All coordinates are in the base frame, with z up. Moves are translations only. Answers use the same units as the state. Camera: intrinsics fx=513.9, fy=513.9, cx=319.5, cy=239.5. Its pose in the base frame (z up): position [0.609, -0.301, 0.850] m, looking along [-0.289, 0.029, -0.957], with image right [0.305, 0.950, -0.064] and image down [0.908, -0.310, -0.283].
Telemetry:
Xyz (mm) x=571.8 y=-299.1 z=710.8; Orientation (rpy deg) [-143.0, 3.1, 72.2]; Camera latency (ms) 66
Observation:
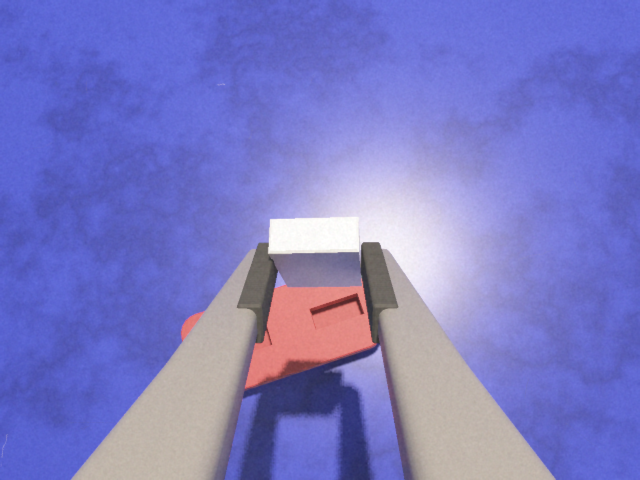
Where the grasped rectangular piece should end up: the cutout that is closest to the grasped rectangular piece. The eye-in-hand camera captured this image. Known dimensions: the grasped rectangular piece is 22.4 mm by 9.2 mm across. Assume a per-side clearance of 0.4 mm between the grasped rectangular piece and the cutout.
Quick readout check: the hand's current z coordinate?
710.8 mm
